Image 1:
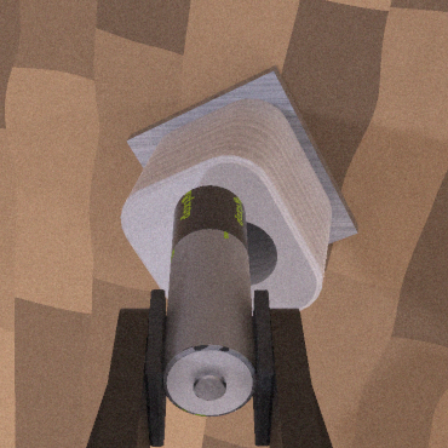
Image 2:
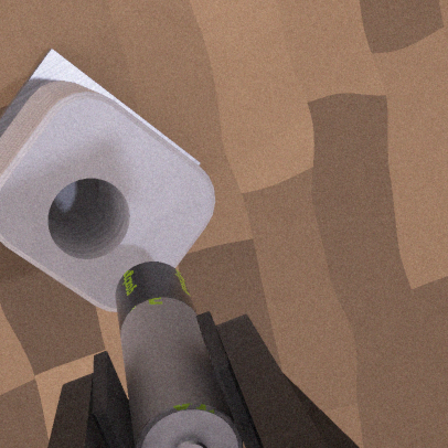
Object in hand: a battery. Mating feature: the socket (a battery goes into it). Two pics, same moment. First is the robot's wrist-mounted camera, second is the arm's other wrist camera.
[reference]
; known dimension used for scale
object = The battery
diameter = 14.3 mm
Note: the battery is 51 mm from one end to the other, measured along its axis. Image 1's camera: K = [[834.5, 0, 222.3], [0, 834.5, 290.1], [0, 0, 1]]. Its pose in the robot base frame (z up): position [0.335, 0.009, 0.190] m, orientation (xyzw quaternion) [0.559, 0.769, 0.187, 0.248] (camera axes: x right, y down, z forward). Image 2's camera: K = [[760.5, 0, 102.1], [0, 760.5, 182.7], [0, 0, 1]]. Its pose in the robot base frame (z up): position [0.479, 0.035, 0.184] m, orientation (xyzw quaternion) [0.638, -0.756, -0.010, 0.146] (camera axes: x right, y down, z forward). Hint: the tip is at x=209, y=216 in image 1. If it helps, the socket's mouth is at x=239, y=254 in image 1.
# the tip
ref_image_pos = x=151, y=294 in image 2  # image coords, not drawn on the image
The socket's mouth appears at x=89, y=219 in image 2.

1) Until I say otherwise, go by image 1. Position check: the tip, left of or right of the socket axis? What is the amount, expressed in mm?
Left, 8.3 mm
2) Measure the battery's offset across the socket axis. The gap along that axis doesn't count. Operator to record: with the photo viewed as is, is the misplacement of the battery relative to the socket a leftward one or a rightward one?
Leftward
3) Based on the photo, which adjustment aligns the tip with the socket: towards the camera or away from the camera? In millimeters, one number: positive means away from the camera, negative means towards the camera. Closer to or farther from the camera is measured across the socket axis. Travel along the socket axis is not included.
+14.0
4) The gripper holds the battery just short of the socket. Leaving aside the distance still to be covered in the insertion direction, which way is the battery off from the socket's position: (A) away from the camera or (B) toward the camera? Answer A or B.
B
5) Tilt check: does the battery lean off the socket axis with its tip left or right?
Left
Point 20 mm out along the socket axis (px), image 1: x=223, y=306
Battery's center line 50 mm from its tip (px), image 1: x=209, y=383
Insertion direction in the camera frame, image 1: [0.17, -0.56, 0.81]
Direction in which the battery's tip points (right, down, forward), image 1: [-0.01, -0.57, 0.82]
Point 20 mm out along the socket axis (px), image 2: x=110, y=246
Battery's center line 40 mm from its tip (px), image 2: x=179, y=409
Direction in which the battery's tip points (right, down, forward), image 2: [-0.04, -0.28, 0.96]
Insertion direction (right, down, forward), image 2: [-0.21, -0.20, 0.96]
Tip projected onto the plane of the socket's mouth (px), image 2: x=136, y=275
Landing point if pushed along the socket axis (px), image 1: x=220, y=189
